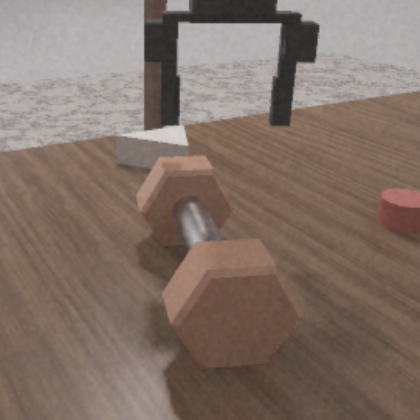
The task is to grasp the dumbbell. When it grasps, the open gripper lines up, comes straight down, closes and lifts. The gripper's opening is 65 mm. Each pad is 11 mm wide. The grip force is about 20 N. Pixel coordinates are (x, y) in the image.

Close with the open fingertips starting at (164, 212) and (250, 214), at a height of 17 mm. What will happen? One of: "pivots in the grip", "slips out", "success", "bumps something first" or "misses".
bumps something first
